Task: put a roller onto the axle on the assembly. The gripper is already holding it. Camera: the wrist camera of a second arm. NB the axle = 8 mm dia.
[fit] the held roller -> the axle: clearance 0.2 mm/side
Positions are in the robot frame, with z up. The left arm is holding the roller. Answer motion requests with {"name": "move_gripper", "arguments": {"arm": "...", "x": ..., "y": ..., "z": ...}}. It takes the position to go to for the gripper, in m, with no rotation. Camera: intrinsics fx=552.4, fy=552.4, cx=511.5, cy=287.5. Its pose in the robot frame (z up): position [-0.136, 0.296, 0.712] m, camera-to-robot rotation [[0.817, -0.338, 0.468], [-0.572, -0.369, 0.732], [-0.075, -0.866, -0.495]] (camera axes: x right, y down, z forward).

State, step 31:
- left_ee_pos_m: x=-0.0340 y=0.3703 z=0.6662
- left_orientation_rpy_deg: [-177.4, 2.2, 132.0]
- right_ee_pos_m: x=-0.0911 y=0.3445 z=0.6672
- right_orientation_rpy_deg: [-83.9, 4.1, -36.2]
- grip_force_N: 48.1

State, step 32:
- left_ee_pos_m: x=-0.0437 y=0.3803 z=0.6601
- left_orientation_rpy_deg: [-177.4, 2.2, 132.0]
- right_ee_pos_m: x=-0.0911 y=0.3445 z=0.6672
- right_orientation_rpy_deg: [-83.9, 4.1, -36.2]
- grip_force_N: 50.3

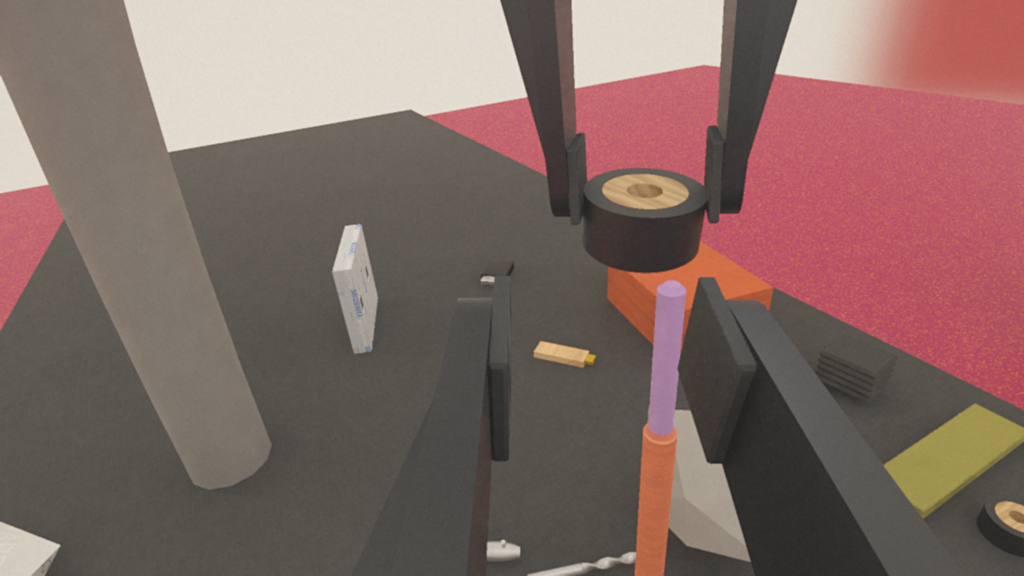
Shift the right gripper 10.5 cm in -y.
{"name": "move_gripper", "arguments": {"arm": "right", "x": -0.0911, "y": 0.2395, "z": 0.6672}}
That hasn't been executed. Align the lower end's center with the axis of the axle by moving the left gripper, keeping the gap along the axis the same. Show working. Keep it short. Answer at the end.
Now at x=-0.0437 y=0.3803 z=0.6601
Move by x=0.0182 y=0.0038 z=0.0000
x: -0.0437 + 0.0182 = -0.0255
y: 0.3803 + 0.0038 = 0.3841
z: 0.6601 + 0.0000 = 0.6601
So: {"name": "move_gripper", "arguments": {"arm": "left", "x": -0.0255, "y": 0.3841, "z": 0.6601}}
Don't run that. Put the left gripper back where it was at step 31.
{"name": "move_gripper", "arguments": {"arm": "left", "x": -0.0340, "y": 0.3703, "z": 0.6662}}
